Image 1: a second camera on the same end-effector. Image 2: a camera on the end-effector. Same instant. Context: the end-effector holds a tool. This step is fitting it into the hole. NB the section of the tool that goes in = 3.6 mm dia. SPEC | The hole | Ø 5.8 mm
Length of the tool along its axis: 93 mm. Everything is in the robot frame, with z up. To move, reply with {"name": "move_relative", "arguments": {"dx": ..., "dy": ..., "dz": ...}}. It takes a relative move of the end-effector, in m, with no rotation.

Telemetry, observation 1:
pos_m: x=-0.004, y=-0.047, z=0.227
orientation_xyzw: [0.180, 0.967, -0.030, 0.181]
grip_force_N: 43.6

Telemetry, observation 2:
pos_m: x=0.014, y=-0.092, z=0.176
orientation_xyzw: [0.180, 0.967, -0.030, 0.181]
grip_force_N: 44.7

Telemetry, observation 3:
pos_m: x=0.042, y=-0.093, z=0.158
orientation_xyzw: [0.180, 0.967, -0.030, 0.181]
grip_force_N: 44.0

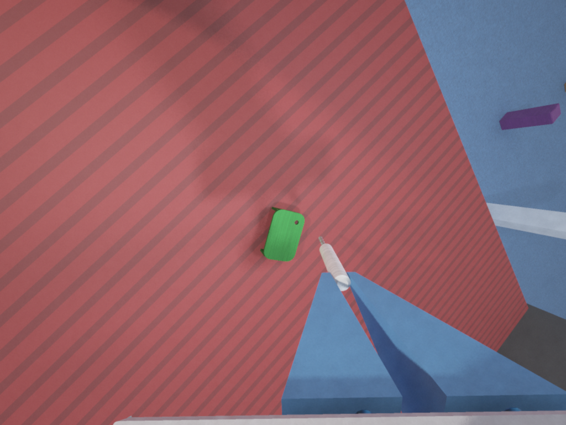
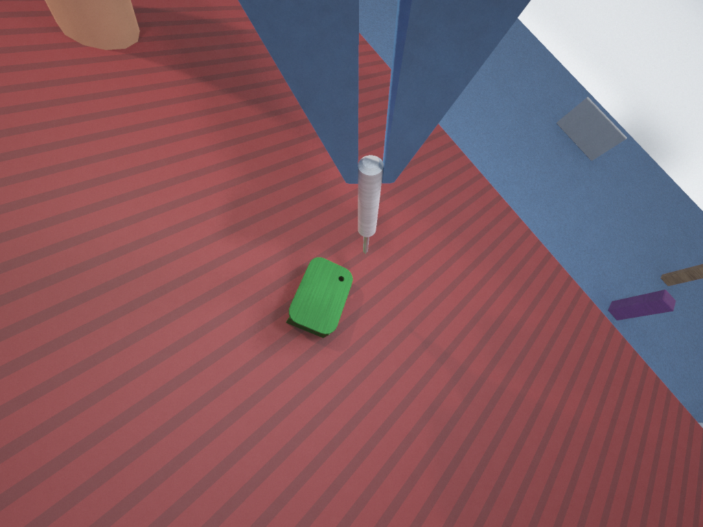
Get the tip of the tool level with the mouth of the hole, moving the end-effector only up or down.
{"name": "move_relative", "arguments": {"dx": 0.000, "dy": 0.000, "dz": -0.059}}
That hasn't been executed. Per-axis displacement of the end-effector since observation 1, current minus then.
x=0.046, y=-0.046, z=-0.069
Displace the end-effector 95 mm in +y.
{"name": "move_relative", "arguments": {"dx": 0.000, "dy": 0.095, "dz": 0.000}}
